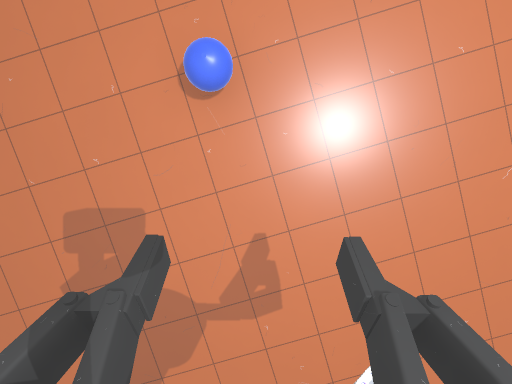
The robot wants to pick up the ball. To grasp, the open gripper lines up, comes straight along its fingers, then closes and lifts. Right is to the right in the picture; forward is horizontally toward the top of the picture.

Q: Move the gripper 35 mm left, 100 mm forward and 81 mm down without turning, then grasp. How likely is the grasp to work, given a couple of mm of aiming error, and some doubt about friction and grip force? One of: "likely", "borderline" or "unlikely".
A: borderline

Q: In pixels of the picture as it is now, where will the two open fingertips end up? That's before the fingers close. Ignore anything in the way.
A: (152, 85) and (263, 87)

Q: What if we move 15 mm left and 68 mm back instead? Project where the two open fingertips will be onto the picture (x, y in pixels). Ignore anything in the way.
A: (143, 376) and (305, 377)

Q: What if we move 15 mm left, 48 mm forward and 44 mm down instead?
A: (164, 152) and (295, 154)

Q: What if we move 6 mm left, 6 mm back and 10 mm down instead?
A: (162, 253) and (321, 255)

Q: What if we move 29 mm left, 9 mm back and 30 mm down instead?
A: (137, 246) and (275, 248)
